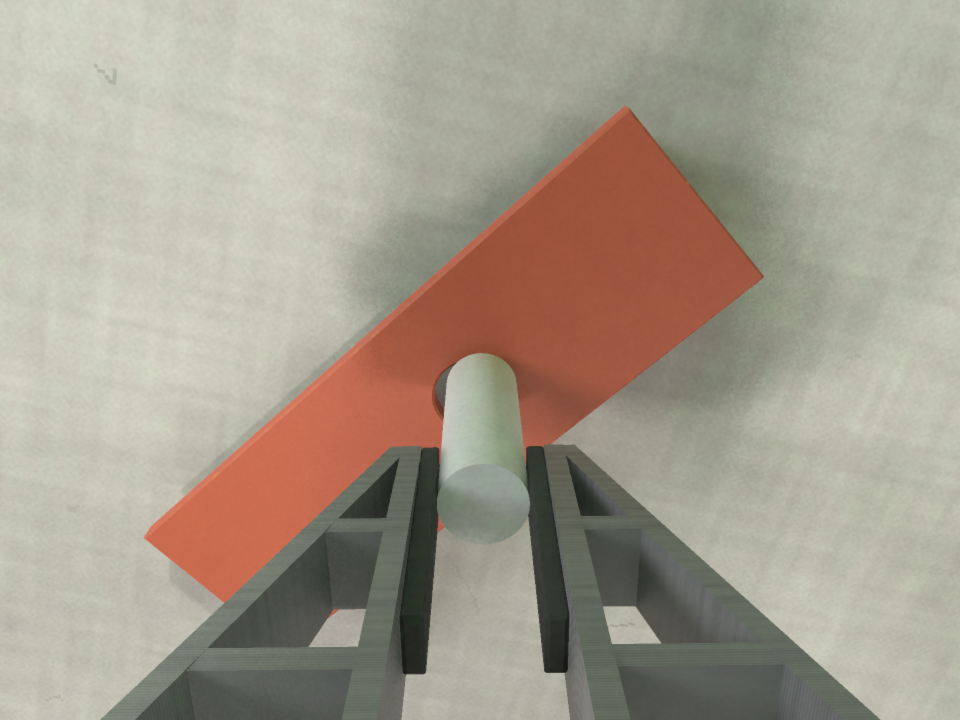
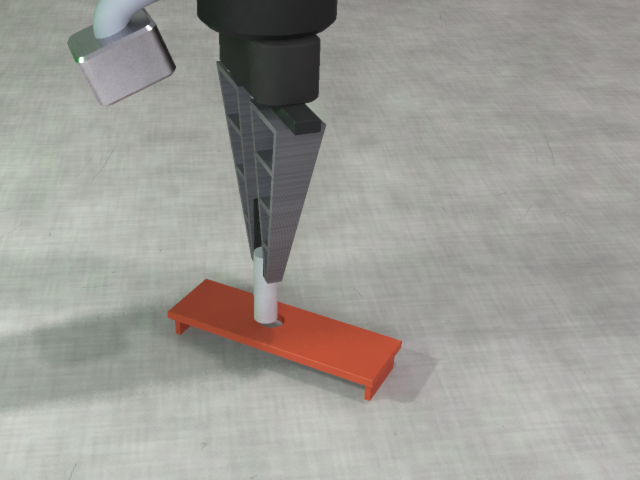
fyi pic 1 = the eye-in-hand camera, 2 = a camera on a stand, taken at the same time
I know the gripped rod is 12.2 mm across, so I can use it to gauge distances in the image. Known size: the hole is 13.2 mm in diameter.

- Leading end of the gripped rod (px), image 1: (481, 385)
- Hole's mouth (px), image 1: (471, 396)
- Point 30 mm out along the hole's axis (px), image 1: (469, 482)
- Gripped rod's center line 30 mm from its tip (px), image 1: (482, 470)
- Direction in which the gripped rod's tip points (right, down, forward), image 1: [0.00, -0.37, 0.93]
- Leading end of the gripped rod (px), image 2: (265, 316)
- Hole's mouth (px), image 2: (271, 319)
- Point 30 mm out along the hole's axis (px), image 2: (271, 270)
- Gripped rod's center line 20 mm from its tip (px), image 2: (265, 284)
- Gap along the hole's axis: 1.2 mm
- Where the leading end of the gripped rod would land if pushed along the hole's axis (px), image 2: (265, 318)
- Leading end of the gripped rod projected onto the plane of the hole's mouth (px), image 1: (481, 382)

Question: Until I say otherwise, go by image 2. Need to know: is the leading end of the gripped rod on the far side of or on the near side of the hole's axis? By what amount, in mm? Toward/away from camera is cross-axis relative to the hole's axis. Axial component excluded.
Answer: Far side, 0.9 mm

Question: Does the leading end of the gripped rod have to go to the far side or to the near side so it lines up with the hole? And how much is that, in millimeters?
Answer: Near side, 0.9 mm

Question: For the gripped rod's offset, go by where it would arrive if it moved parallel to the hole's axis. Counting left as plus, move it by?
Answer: -3.1 mm

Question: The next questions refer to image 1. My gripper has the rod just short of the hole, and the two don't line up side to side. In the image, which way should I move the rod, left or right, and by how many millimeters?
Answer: Left, 1.8 mm
